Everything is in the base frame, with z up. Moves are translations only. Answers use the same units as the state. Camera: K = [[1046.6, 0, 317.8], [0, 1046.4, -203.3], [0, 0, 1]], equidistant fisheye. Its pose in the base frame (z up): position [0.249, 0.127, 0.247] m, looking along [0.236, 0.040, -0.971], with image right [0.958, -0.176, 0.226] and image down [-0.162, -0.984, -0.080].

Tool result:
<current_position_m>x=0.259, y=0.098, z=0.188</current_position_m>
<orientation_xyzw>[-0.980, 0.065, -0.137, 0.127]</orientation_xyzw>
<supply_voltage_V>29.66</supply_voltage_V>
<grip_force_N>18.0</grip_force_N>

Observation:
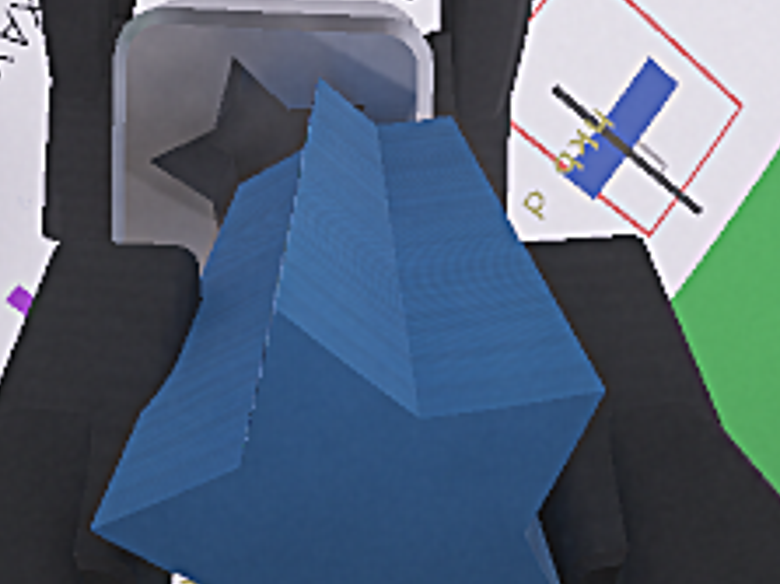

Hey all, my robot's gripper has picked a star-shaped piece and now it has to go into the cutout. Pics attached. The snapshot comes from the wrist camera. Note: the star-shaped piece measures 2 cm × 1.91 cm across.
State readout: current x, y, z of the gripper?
x=0.259, y=0.098, z=0.188
